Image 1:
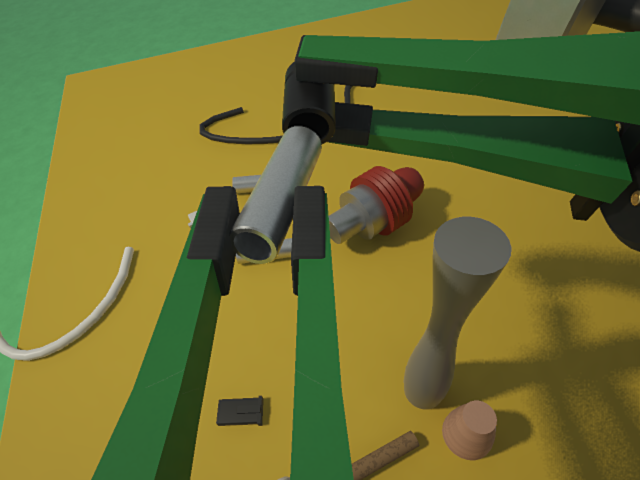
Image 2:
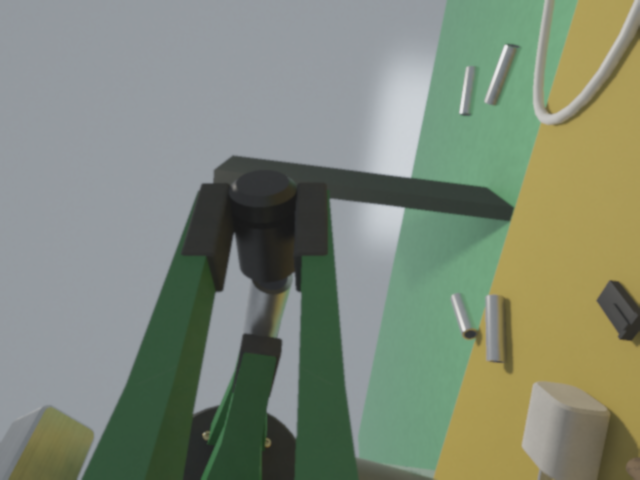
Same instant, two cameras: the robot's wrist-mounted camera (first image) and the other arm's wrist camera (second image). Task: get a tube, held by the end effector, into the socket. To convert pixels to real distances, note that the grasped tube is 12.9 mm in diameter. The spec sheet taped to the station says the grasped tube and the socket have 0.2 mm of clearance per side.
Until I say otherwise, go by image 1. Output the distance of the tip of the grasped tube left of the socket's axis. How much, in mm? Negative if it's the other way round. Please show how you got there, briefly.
Tip at (301, 144), socket at (308, 128)
Gap along the axis ≈ 6.9 mm
Pushed straight in, it lands at (302, 129)
Its miss has a component of 6.3 px left
Scale that way ≈ 3.11 px/mm
Offset = 6.3 / 3.11 = 2.0 mm
=> 2.0
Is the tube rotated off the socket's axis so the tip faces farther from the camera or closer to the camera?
farther
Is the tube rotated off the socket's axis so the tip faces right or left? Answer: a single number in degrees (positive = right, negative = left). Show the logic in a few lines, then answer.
Tip at (301, 144)
30 mm back along its center line: (272, 206)
If it were straight, that would be at (299, 223)
The difference has a component of 27.0 px left
At about 3.68 px/mm, that's 27.0 / 3.68 = 7.3 mm
Its rear end leans asin(7.3 / 30) = 14° that way, so its tip points right
=> 14
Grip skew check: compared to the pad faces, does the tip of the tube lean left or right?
right
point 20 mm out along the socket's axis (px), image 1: (307, 176)
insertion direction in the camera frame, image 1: [0.01, -0.85, 0.53]
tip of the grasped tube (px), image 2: (272, 276)
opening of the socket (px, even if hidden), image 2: (269, 263)
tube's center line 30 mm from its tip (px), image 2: (261, 323)
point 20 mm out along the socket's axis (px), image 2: (273, 311)
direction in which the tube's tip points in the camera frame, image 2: [0.19, -0.61, -0.77]
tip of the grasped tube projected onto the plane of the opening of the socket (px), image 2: (270, 258)
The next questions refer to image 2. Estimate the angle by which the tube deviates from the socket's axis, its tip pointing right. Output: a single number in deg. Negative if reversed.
10
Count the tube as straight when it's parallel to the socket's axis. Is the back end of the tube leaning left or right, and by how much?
Left, 10°
